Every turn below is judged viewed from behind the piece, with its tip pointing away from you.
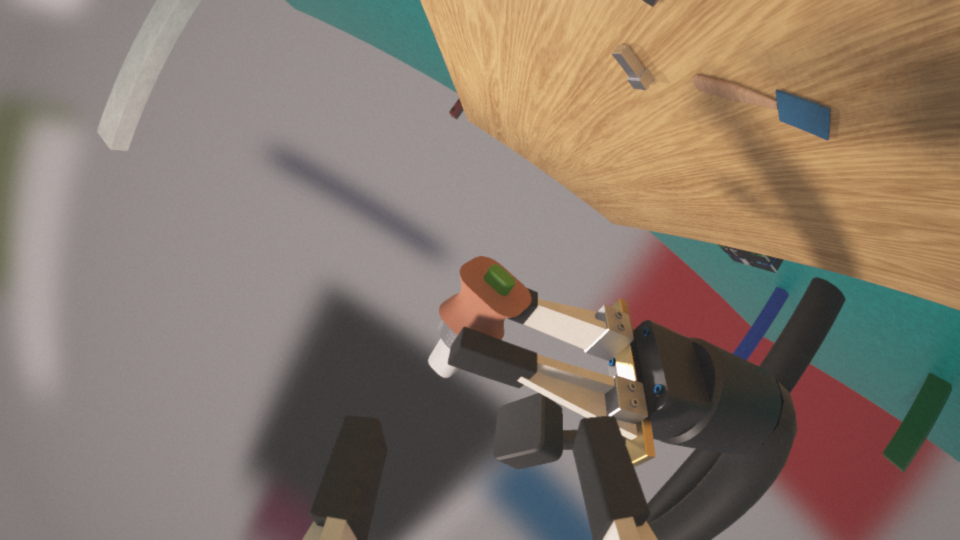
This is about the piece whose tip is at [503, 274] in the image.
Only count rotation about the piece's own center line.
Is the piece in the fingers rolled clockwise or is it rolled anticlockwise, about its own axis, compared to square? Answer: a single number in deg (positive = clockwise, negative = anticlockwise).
-31
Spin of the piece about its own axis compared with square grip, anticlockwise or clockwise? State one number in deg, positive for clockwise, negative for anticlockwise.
-31
